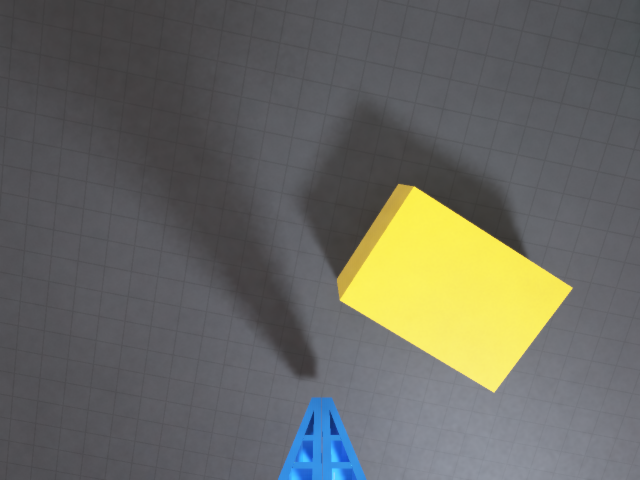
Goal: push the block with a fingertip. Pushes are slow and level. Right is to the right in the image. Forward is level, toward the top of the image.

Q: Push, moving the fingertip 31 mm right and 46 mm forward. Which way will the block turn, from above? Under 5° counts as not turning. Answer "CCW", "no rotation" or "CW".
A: CW

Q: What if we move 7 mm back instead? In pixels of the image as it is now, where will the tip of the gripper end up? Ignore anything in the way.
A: (321, 423)
